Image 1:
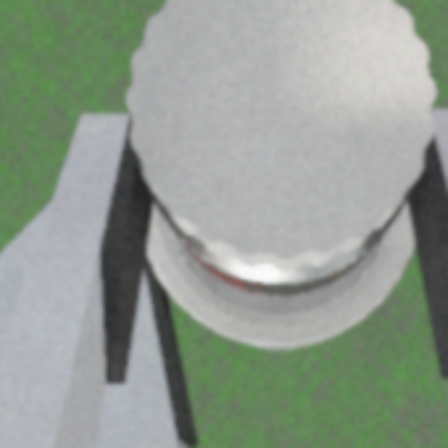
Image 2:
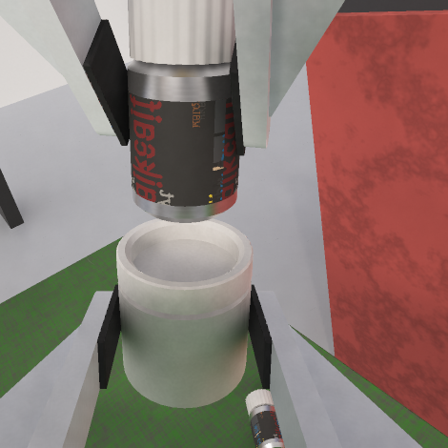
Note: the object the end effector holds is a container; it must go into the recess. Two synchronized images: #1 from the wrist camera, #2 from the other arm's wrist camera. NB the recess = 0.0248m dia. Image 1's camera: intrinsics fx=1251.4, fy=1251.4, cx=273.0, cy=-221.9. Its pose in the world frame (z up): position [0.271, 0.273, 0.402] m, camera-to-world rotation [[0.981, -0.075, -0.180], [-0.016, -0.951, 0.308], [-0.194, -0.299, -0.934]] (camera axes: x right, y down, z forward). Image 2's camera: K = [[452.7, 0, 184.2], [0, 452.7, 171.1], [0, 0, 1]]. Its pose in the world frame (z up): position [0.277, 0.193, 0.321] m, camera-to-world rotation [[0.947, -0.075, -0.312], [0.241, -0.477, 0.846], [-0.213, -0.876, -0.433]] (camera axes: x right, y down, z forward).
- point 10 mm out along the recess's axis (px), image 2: [184, 206]
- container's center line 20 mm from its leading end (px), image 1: [279, 146]
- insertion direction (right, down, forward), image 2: [0.00, 0.93, 0.38]
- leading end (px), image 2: [184, 202]
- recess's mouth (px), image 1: [278, 190]
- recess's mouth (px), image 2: [184, 246]
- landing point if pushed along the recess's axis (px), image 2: [184, 246]
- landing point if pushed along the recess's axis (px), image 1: [279, 191]
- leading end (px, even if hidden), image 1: [278, 177]
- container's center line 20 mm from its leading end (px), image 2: [185, 113]
